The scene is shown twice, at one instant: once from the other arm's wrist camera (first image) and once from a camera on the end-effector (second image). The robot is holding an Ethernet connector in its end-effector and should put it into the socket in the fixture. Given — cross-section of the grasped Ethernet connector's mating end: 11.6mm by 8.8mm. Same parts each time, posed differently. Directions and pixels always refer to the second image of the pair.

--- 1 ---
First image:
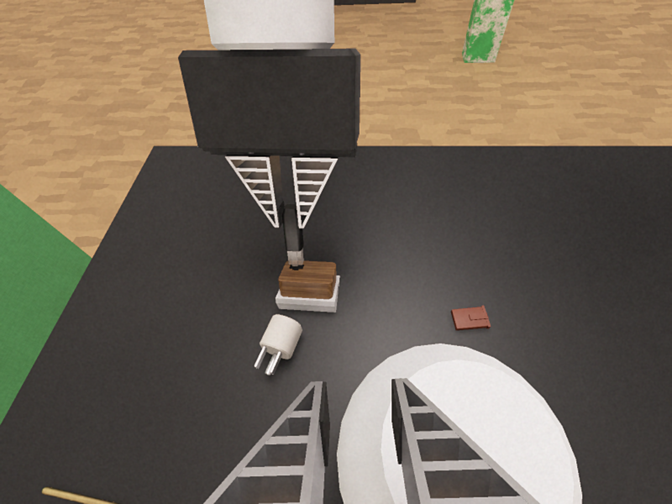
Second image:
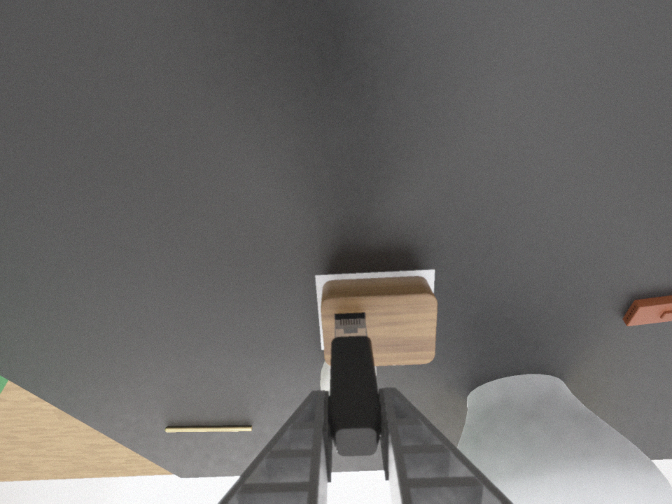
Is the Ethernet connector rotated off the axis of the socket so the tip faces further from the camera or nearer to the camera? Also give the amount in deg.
0°
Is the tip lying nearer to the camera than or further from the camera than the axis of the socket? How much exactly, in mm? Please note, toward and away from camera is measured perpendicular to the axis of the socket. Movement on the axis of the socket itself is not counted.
0.0 mm
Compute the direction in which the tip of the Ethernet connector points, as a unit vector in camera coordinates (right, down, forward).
[0.01, -0.37, 0.93]

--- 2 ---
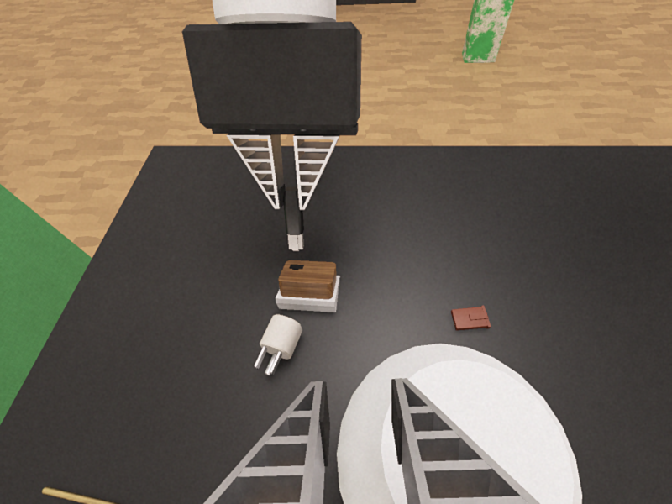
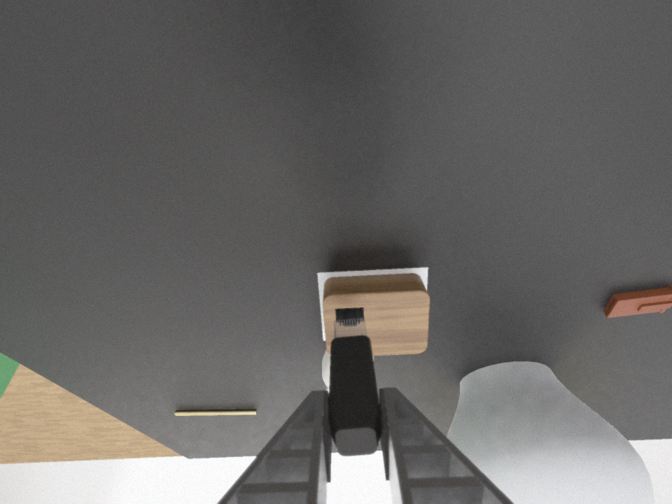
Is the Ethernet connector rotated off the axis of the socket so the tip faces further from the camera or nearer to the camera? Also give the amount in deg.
Further, 2°
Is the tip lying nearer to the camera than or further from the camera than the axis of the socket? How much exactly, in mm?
Nearer, 5.4 mm
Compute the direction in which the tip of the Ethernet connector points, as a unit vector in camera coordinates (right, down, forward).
[0.01, -0.37, 0.93]

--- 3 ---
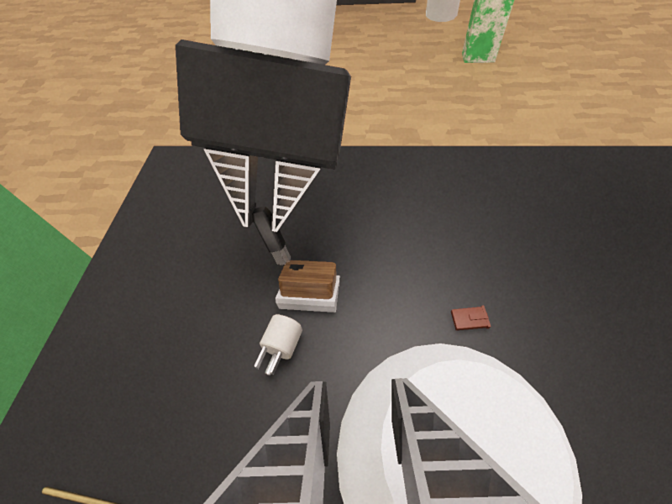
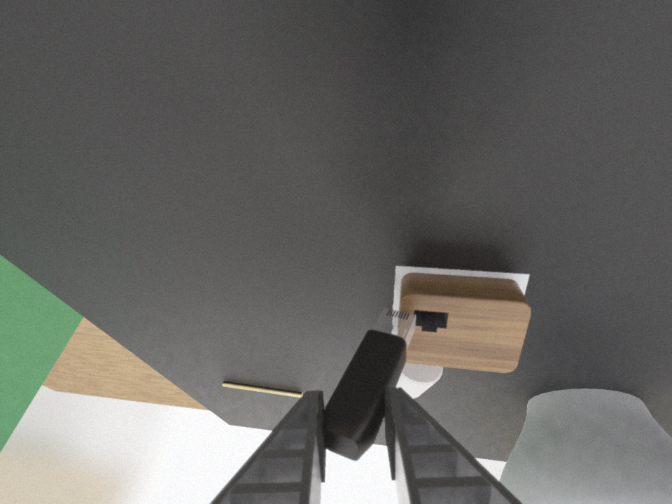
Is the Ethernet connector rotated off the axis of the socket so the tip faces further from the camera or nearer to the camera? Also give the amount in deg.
Nearer, 4°
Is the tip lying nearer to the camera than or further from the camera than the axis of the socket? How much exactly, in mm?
Nearer, 3.4 mm
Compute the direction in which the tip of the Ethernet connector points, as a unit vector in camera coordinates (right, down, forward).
[0.42, -0.49, 0.76]

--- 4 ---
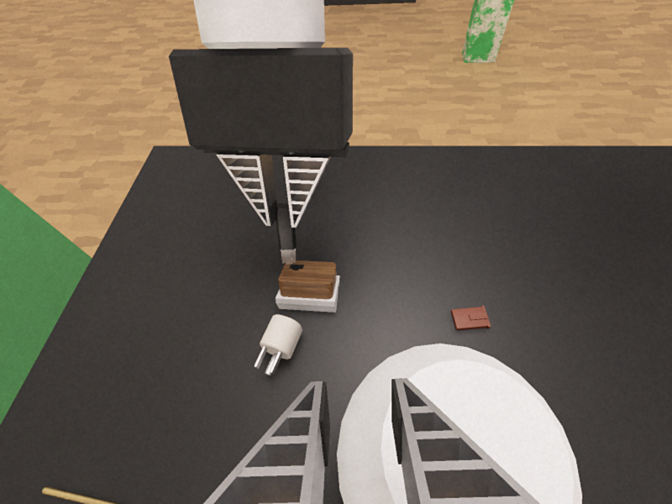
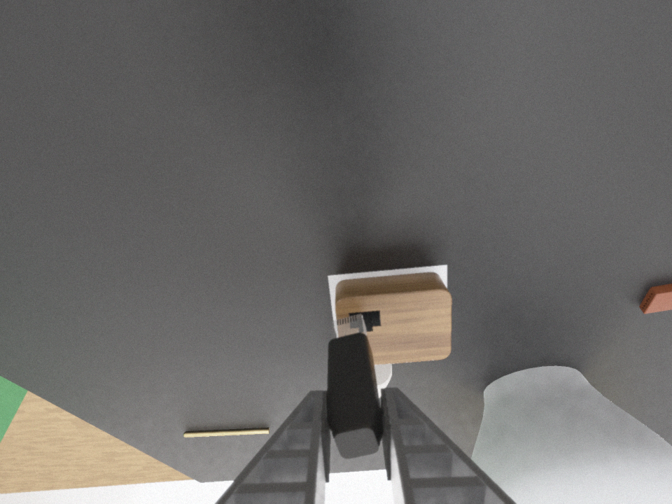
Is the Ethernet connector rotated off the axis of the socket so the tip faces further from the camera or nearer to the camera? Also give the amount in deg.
Nearer, 2°
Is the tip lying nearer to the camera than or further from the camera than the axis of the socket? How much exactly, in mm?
Nearer, 1.4 mm
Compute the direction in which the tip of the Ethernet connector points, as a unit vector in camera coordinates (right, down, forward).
[0.00, -0.40, 0.92]

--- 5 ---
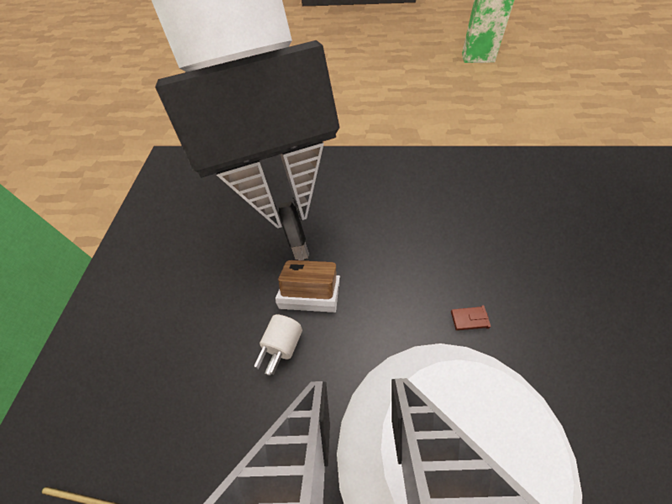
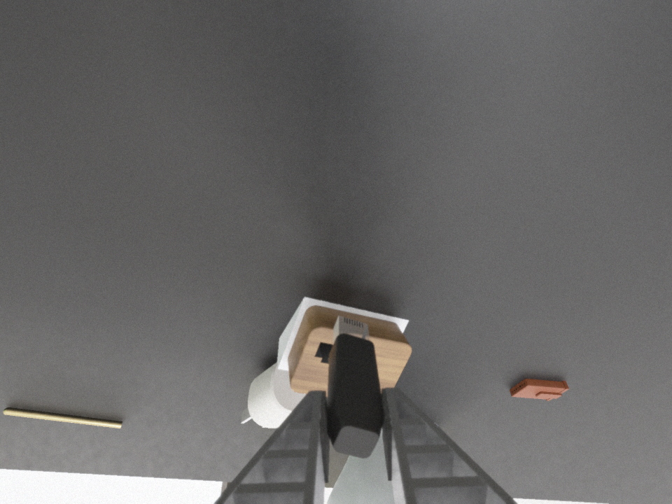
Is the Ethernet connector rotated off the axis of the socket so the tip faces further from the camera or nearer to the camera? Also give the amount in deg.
Further, 5°
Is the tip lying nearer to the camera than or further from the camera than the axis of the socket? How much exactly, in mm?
Nearer, 9.8 mm
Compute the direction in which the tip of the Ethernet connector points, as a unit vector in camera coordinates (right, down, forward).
[0.01, -0.37, 0.93]
